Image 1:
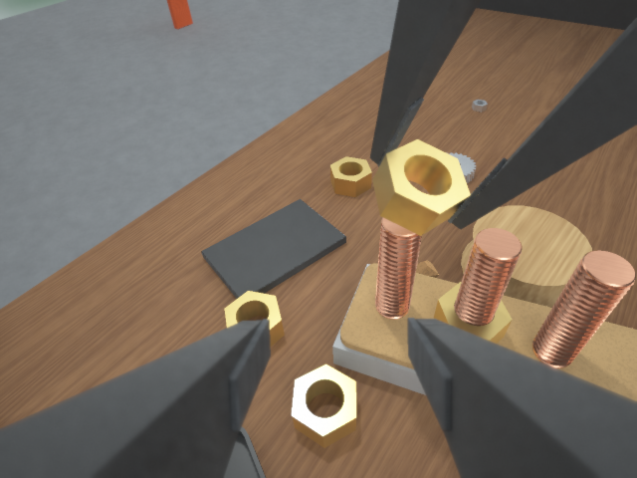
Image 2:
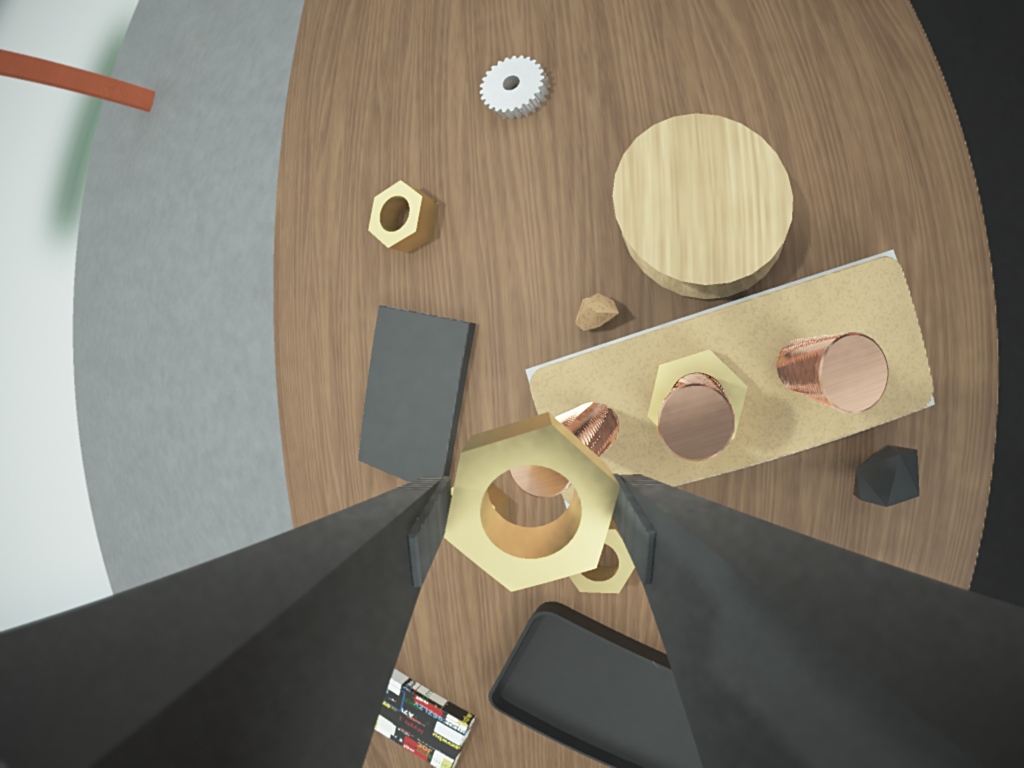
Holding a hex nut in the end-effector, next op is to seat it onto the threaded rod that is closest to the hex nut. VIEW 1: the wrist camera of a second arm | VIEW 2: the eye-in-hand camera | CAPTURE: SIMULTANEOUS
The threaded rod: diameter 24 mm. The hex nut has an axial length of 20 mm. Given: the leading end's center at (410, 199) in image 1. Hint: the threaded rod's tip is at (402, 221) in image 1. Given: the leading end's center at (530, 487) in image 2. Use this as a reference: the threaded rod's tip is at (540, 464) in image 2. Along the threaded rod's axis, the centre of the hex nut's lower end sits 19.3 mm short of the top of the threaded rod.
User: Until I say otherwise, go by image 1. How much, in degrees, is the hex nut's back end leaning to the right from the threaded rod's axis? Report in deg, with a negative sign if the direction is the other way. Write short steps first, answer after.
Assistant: Leading end at (410, 199)
20 mm back along its center line: (427, 175)
If it were straight, that would be at (415, 167)
The difference has a component of 13.4 px to the right
At about 2.14 px/mm, that's 13.4 / 2.14 = 6.3 mm
Its back end leans asin(6.3 / 20) = 18° that way, so its leading end points to the left
Answer: +18

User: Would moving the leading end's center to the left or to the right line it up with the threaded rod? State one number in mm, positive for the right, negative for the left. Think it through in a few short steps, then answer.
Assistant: Leading end at (410, 199), threaded rod at (402, 221)
Gap along the axis ≈ 19.3 mm
Pushed straight on, it lands at (407, 226)
Its miss has a component of 5.2 px to the right
Scale that way ≈ 1.84 px/mm
Offset = 5.2 / 1.84 = 2.8 mm
Answer: -2.8

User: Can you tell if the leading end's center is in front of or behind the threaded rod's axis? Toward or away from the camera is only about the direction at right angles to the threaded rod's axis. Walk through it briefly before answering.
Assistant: Image 1: leading end at (410, 199), threaded rod at (402, 221)
Image 2: leading end at (530, 487), threaded rod at (540, 464)
Let g be the gap along the axis, d the offset away from image 1's camera, and s the offset to the right in image 1
s ≈ 2.8 mm
In image 1 it looks 11.8 mm out along the axis: 0.74 g + 0.67 d - 0.01 s = 11.8
In image 2 it looks 4.0 mm across the axis (down is positive): -0.98 d + 0.17 s = 4.0
Solving: g = 19.2 mm, d = -3.6 mm
Answer: in front

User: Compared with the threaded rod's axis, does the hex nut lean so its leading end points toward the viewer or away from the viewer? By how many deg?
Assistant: away, 11°
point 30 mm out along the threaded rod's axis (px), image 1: (408, 177)
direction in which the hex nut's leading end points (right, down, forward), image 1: [-0.22, 0.50, 0.84]
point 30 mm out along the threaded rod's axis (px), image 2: (501, 489)
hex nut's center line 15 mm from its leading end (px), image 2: (530, 506)
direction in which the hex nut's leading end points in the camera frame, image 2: [0.04, -0.09, 1.00]
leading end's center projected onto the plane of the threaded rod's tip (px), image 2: (552, 471)

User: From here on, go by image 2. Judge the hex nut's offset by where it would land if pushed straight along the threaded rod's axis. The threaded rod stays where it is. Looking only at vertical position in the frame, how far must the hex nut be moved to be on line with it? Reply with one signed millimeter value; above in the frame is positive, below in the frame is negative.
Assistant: +2.0 mm

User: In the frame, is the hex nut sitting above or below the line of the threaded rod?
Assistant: Below
